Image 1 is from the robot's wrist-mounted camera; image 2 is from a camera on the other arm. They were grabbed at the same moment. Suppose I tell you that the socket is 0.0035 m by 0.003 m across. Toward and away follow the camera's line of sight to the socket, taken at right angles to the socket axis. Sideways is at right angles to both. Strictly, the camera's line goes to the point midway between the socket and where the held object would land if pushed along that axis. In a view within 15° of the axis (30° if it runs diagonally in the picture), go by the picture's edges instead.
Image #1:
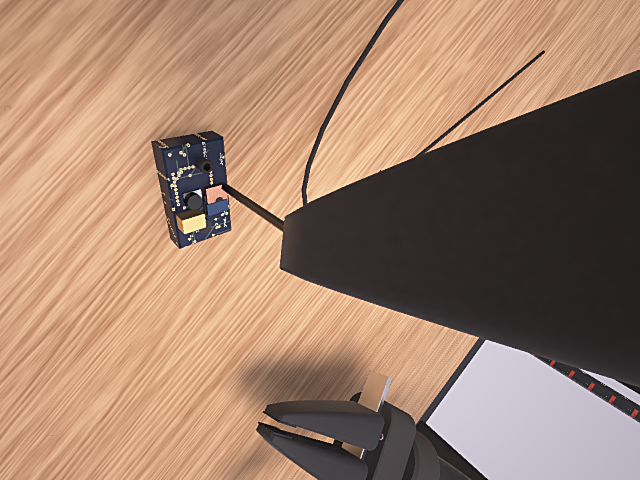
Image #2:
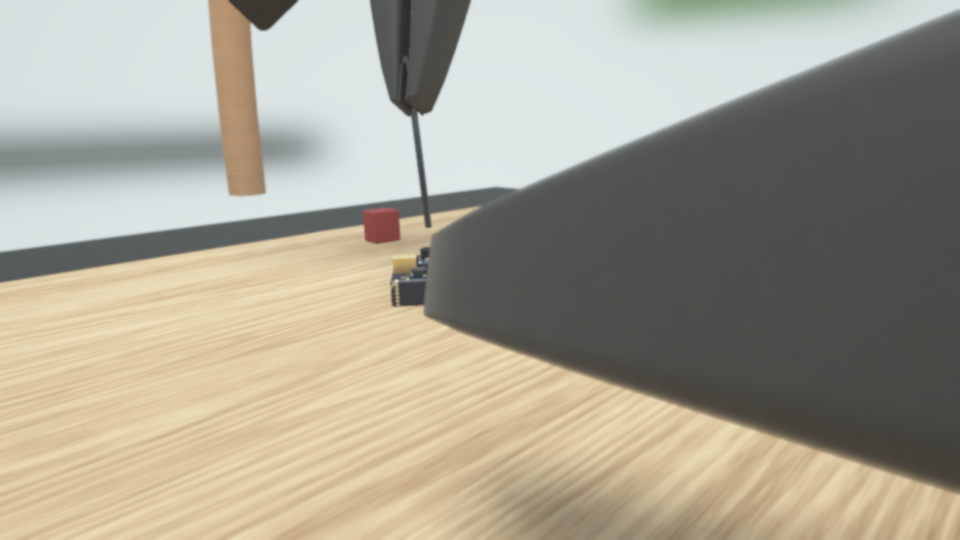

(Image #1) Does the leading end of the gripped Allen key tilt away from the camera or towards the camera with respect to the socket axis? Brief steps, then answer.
If it were straight, the gripped Allen key would be seen about 36° from end-on
It's seen about 29° from end-on
Its tail end leans 36 - 29 = 7° towards the camera, so its leading end points away from the camera
Answer: Away
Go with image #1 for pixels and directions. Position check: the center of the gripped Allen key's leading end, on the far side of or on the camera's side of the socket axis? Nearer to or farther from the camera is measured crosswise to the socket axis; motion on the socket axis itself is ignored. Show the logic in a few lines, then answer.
Image #1: leading end at (224, 186), socket at (206, 167)
Image #2: leading end at (428, 227), socket at (426, 248)
Let g be the gap along the axis, d the offset away from image #1's camera, and s the offset downward in image #1
s ≈ 2.4 mm
In image #1 it looks 9.8 mm out along the axis: 0.54 g + 0.84 d - 0.01 s = 9.8
In image #2 it looks 9.4 mm out along the axis: 0.98 g - 0.15 d - 0.15 s = 9.4
Solving: g = 10.7 mm, d = 4.8 mm
Answer: Far side
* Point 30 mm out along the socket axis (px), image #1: (245, 194)
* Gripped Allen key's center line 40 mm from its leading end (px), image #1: (275, 221)
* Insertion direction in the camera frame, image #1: [-0.65, -0.44, 0.62]
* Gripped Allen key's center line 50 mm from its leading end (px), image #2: (414, 117)
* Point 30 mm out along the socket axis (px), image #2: (423, 185)
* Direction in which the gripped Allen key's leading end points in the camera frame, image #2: [0.11, 0.98, 0.16]
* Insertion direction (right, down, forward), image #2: [0.02, 0.97, 0.25]
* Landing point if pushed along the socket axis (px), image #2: (429, 250)
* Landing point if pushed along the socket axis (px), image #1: (211, 177)
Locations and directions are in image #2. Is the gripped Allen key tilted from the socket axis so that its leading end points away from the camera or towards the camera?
Towards
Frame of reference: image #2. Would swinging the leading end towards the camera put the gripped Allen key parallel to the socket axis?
No
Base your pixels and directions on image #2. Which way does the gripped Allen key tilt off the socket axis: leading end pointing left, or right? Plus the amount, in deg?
Right, 4°
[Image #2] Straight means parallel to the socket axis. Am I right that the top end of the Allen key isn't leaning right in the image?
Yes
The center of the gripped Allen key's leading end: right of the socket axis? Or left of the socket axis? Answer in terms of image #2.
Right
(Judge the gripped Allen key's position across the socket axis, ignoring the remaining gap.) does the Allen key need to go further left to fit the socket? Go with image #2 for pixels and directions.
yes
